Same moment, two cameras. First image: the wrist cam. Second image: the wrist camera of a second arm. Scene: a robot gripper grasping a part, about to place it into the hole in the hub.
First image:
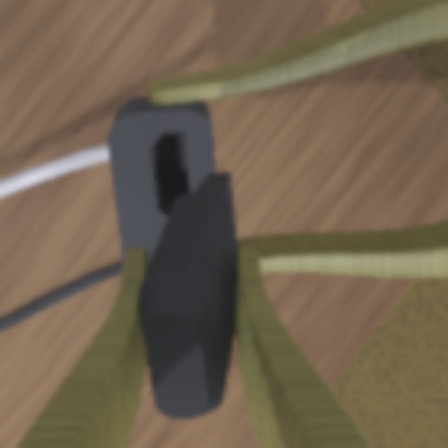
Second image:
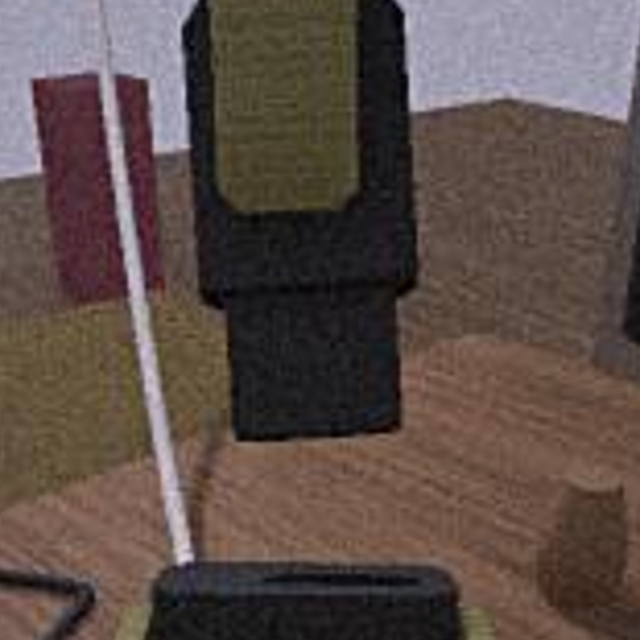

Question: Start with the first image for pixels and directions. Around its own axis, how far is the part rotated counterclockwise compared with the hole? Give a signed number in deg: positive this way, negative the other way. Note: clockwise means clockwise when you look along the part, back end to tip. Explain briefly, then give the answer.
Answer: Across its tip, its midline runs from [201, 218] to [235, 216]
Matched to the hole, that would run from [200, 217] to [235, 217]
So it's rolled about 1° counterclockwise
=> 1
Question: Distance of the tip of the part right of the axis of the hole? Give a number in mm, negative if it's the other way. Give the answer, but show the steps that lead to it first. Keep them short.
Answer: Tip at [218, 217], hole at [171, 177]
Gap along the axis ≈ 20.6 mm
Pushed straight in, it lands at [215, 187]
Its miss has a component of 44.1 px right
Scale that way ≈ 4.18 px/mm
Offset = 44.1 / 4.18 = 10.6 mm
=> 10.6
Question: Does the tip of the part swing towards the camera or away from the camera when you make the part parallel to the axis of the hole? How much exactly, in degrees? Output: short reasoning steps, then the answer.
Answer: Tip at [218, 217]
50 mm back along its center line: [182, 345]
If it were straight, that would be at [227, 323]
The difference has a component of 23.4 px away from the camera
At about 5.42 px/mm, that's 23.4 / 5.42 = 4.3 mm
Its back end leans asin(4.3 / 50) = 5° that way, so its tip points towards the camera
=> 5° away
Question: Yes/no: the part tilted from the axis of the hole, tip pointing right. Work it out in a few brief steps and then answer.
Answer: Tip at [218, 217]
50 mm back along its center line: [182, 345]
If it were straight, that would be at [227, 323]
The difference has a component of 44.5 px left
At about 6.12 px/mm, that's 44.5 / 6.12 = 7.3 mm
Its back end leans asin(7.3 / 50) = 8° that way, so its tip points right
=> Yes
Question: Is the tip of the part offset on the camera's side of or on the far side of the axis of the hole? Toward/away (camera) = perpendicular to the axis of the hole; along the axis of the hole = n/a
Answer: Far side
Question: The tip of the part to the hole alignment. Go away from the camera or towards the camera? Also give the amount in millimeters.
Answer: 2.6 mm towards
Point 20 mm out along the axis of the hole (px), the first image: [169, 205]
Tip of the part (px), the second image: [318, 436]
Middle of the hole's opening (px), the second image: [341, 579]
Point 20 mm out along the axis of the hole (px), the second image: [343, 436]
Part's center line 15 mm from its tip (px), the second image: [310, 317]
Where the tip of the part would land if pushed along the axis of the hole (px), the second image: [316, 594]
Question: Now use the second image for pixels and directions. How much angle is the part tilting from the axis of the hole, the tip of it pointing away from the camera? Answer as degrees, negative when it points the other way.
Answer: -9
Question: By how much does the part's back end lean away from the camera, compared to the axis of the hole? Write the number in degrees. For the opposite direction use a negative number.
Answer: 9
